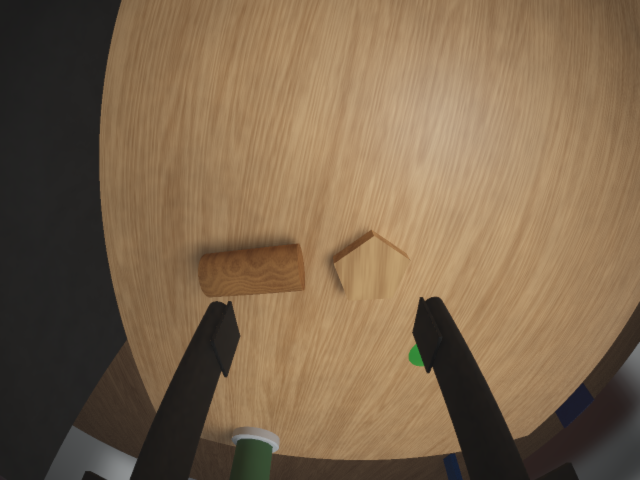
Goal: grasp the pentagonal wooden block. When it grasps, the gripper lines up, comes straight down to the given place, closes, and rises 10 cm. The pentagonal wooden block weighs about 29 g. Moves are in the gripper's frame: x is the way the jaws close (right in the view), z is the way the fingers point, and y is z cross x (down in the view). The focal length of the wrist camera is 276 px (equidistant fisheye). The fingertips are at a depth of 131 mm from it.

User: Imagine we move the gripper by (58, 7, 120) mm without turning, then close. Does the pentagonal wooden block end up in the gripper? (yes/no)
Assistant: no

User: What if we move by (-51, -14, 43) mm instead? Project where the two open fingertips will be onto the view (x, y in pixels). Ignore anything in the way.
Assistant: (178, 256) and (315, 254)

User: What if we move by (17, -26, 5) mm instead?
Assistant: (263, 269) and (452, 263)
